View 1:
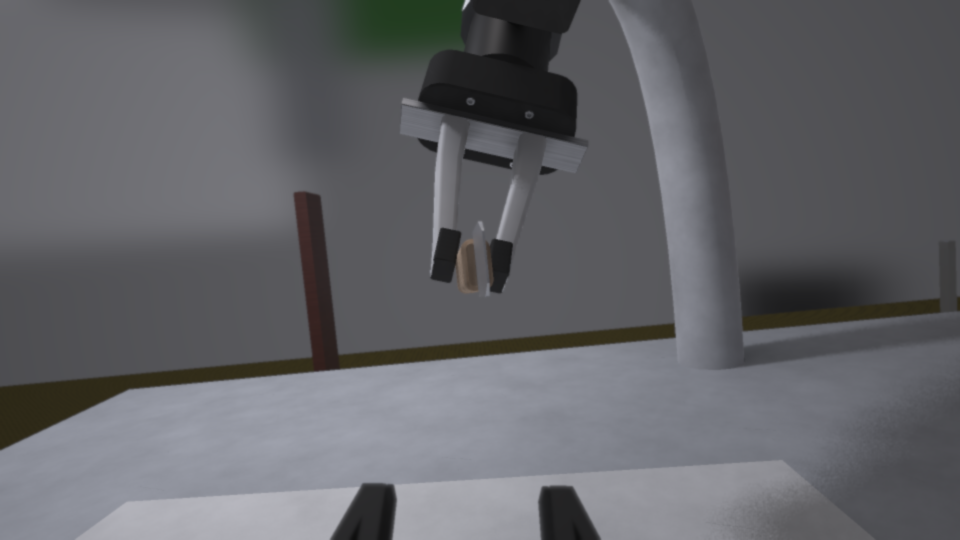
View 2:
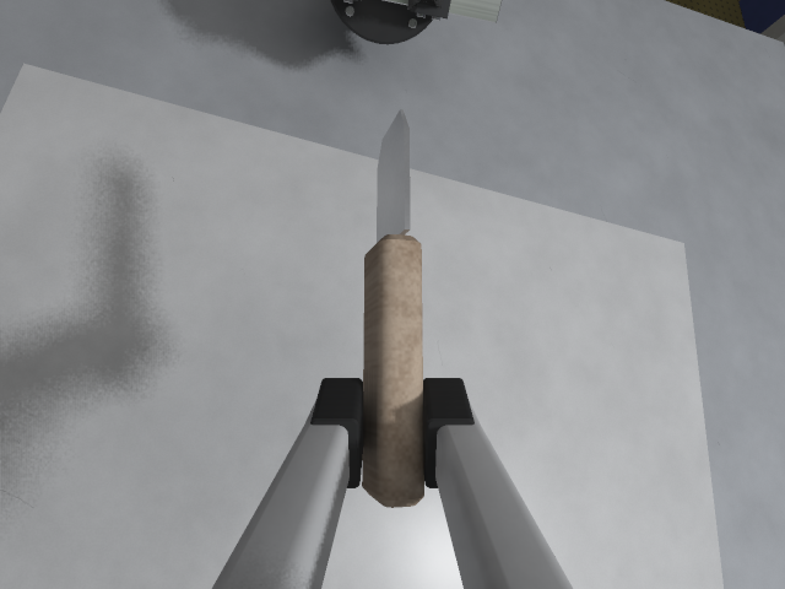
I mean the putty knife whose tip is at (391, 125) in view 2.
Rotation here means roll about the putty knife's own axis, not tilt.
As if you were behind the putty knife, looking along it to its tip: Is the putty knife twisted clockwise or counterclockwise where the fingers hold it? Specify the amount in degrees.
17 degrees clockwise
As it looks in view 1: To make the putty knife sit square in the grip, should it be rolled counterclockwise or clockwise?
clockwise
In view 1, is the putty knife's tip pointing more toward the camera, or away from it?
toward
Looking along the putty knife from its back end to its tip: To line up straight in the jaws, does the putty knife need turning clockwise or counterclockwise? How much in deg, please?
17 degrees counterclockwise
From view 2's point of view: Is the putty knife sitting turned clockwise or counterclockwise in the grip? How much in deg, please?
17 degrees clockwise
